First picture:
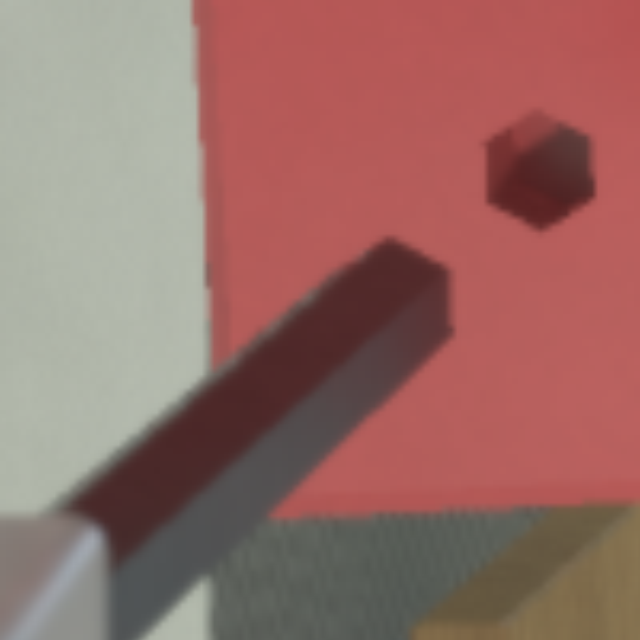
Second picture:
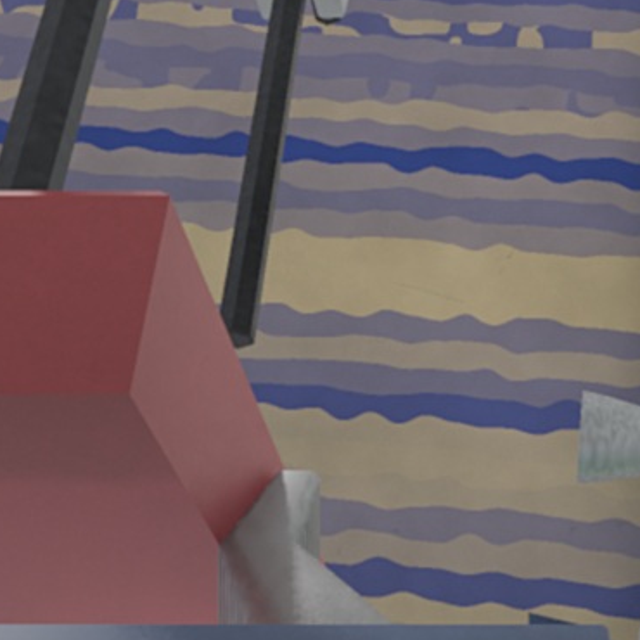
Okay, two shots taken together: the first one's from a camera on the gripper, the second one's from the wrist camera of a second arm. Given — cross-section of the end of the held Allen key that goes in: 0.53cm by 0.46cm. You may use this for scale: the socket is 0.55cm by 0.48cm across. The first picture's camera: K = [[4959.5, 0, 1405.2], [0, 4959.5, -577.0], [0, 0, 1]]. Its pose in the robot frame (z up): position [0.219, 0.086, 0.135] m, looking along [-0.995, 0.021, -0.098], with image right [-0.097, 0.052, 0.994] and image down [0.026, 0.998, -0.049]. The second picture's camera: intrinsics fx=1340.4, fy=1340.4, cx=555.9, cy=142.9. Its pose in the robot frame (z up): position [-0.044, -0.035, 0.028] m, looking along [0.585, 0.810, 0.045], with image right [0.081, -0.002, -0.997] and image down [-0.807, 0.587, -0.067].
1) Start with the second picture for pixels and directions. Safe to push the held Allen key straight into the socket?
Yes. It's lined up and straight, so push it straight in.
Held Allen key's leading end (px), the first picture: [394, 302]
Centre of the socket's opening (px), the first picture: [539, 170]
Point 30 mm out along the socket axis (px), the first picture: [390, 305]
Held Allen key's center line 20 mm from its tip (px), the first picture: [264, 418]
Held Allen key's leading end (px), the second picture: [234, 341]
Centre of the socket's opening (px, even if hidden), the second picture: [199, 565]
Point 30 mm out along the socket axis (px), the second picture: [235, 336]
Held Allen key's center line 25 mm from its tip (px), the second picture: [260, 182]
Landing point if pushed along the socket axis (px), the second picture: [199, 565]
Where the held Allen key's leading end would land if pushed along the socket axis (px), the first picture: [540, 171]
